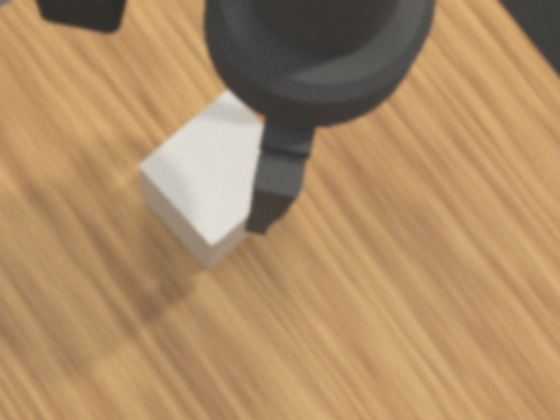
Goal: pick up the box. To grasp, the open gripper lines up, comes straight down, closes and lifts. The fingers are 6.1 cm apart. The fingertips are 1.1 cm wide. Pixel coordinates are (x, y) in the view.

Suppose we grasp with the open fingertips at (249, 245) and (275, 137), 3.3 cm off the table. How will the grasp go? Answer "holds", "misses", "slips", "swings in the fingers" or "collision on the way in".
slips
